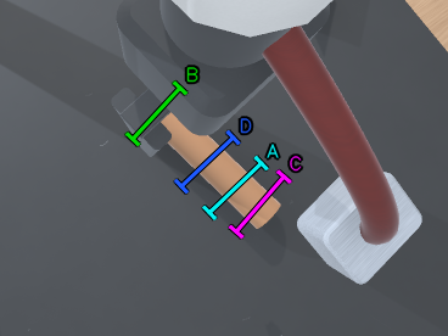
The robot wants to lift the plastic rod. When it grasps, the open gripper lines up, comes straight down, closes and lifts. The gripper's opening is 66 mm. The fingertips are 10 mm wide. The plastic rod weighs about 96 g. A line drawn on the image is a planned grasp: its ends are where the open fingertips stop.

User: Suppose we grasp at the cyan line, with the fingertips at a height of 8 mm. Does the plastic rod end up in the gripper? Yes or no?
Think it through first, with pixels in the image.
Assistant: Open fingertips: (209, 212) and (261, 163)
Way in: clear.
The fingers overlap it by 22 mm from their tips.
Width at the pads: 30 mm
Once gripped, the pads press on it head-on.
Weight: about 96 g
Center of mass: (209, 159), 35 mm horizontally from the middle of where it's gripped
The pads can hold that.
Answer: Yes
